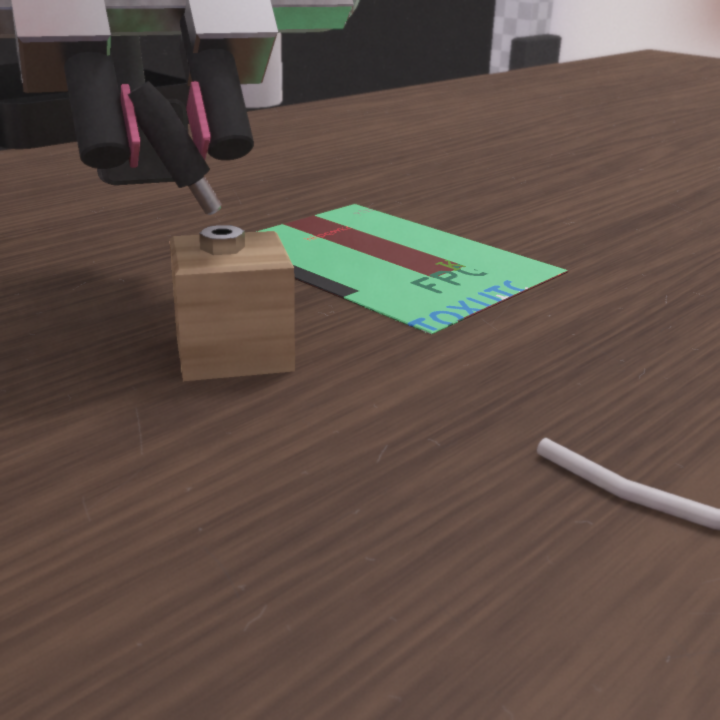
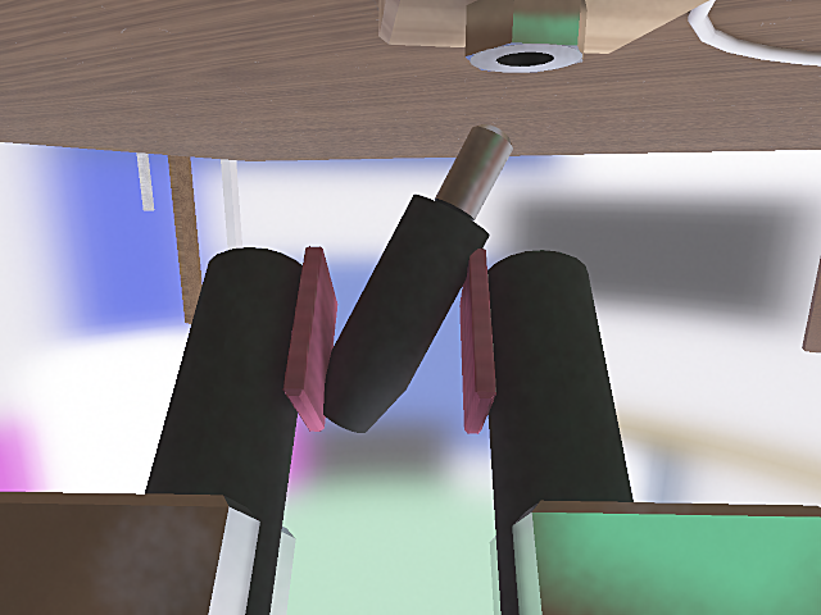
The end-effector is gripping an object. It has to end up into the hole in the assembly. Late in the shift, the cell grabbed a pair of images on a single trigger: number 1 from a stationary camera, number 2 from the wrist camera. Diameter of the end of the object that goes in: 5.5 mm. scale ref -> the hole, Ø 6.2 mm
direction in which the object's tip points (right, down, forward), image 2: [0.47, -0.88, -0.07]
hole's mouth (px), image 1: (222, 231)
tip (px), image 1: (214, 211)
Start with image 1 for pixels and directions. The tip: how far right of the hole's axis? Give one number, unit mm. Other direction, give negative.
-1.8
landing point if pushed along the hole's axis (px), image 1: (216, 235)
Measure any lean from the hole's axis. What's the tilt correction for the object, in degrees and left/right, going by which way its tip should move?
29° left
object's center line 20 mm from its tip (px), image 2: (415, 282)
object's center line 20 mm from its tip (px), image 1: (176, 150)
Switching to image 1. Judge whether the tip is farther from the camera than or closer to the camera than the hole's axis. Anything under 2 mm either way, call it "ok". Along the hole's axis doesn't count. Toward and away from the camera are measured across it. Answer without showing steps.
closer
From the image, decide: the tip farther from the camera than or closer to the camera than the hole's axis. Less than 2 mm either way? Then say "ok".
closer
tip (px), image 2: (495, 133)
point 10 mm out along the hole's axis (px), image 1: (220, 198)
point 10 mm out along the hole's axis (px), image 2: (519, 154)
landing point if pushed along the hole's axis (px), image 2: (498, 65)
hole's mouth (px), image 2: (524, 59)
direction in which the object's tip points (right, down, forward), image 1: [0.46, 0.78, 0.43]
